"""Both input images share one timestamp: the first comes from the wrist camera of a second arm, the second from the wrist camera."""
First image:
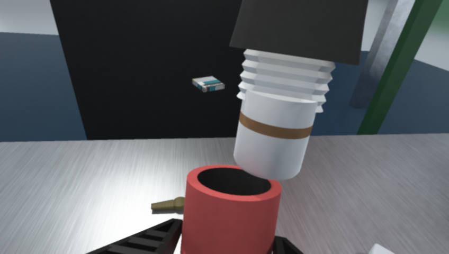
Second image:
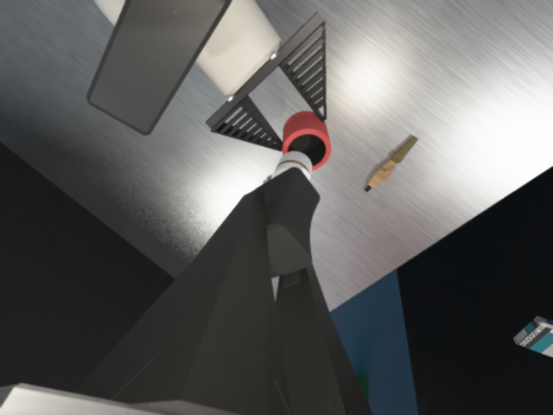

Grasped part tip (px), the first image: [265, 162]
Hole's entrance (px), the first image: [234, 179]
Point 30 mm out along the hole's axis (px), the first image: [245, 87]
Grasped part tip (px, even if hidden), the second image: [295, 166]
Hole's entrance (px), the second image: [306, 151]
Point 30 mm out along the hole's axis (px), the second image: [309, 181]
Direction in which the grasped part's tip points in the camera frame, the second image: [0.23, -0.59, 0.78]
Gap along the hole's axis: 0.007 m
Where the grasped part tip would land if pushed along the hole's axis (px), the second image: [294, 160]
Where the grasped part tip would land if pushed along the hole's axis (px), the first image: [262, 183]
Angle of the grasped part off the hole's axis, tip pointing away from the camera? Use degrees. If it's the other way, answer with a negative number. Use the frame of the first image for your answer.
12
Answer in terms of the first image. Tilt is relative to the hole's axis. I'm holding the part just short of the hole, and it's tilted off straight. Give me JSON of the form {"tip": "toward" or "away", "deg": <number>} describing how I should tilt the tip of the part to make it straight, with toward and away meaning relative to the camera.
{"tip": "toward", "deg": 12}
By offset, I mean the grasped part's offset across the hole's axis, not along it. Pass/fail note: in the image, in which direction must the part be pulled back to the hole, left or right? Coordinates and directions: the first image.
Left
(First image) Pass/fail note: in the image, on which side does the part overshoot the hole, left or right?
Right
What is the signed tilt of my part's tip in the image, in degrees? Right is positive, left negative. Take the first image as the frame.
-3°
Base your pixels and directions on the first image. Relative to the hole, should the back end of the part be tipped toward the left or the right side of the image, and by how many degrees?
Toward the left side, 3 degrees
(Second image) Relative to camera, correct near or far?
Near
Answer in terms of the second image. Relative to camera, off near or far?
Far
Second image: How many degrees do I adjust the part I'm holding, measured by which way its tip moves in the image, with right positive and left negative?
-9°
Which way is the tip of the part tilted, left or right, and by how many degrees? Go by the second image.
Right, 9 degrees
